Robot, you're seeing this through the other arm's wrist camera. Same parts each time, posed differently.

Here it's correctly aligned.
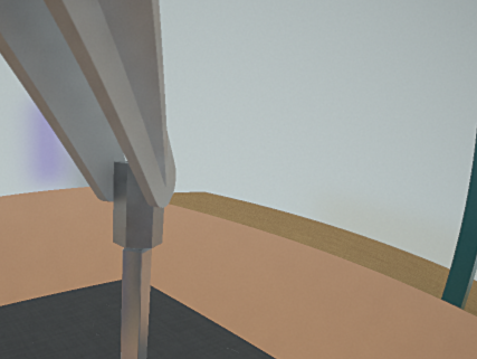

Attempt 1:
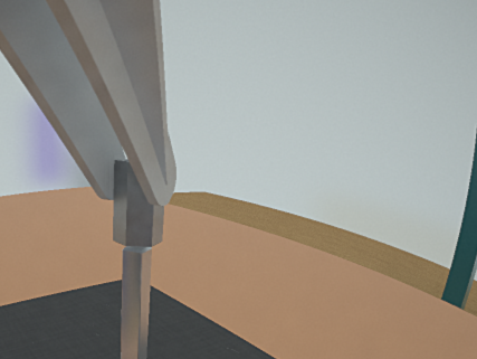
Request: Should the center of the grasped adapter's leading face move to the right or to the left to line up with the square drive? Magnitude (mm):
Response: 0 mm
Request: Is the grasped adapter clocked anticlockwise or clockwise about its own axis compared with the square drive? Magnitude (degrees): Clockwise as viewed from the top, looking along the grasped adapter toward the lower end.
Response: 0.0 deg
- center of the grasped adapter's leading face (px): [137, 241]
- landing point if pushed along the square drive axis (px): [137, 246]
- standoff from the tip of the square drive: 2 mm

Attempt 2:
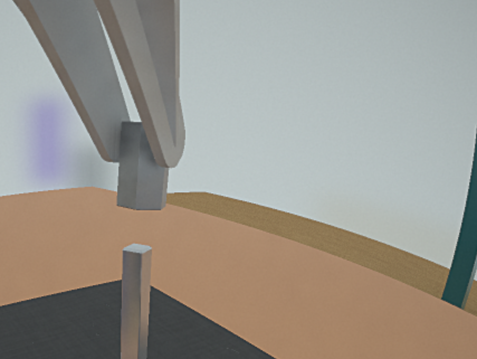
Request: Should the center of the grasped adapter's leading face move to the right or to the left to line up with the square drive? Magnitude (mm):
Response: 1 mm left
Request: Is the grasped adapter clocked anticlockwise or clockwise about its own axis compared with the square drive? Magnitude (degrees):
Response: 13.5 deg anticlockwise
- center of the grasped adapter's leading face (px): [141, 206]
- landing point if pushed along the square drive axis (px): [140, 247]
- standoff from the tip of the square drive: 17 mm

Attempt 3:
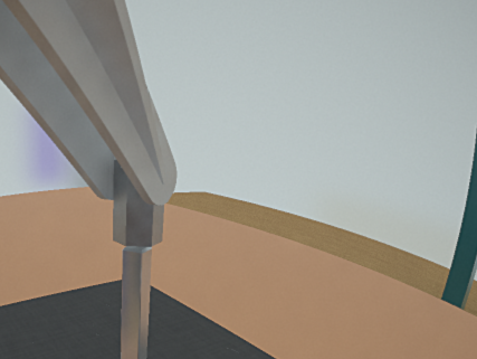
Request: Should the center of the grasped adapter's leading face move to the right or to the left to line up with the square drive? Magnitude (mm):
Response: 0 mm
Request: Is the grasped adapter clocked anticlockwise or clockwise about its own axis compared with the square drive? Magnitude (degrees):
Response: 0.0 deg
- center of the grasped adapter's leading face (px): [137, 241]
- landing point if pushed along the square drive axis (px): [137, 246]
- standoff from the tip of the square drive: 2 mm

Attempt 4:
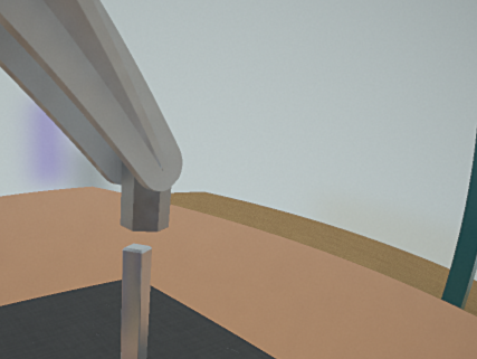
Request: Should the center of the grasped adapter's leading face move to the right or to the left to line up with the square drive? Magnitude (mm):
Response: 3 mm left
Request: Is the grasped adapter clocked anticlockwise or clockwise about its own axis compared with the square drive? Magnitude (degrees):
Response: 2.0 deg clockwise
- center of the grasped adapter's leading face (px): [144, 226]
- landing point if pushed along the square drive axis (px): [143, 243]
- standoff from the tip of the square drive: 7 mm

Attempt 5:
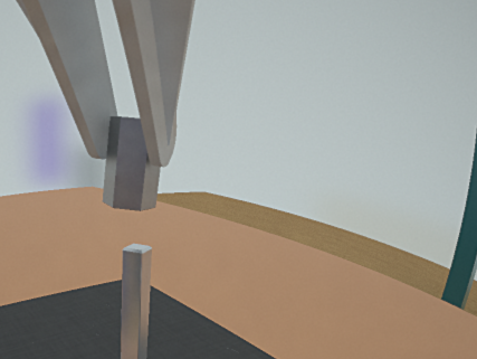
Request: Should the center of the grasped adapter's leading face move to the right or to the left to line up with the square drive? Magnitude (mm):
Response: 4 mm right
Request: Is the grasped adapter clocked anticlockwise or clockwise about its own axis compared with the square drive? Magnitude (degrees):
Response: 6.6 deg clockwise
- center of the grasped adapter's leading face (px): [128, 205]
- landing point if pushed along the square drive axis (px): [127, 251]
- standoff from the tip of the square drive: 19 mm

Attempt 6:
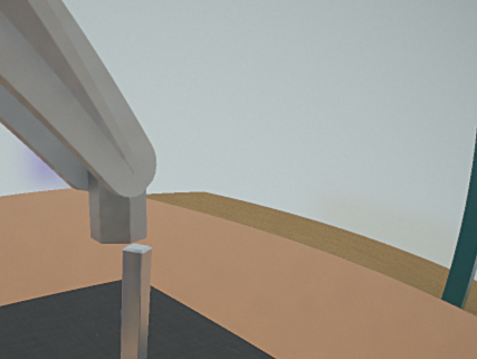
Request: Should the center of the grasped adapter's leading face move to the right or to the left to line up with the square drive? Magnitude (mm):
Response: 7 mm right
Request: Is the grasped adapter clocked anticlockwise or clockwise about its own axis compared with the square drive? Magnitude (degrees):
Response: 6.1 deg clockwise
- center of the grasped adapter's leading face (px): [118, 238]
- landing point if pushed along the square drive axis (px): [118, 259]
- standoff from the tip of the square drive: 8 mm

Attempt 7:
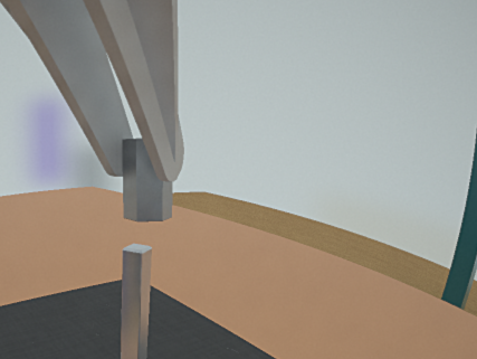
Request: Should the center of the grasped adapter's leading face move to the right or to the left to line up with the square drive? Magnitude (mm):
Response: 4 mm left
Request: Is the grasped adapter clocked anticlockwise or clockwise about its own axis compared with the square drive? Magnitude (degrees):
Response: 0.7 deg anticlockwise
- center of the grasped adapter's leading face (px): [147, 217]
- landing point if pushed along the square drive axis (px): [146, 243]
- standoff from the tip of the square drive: 11 mm
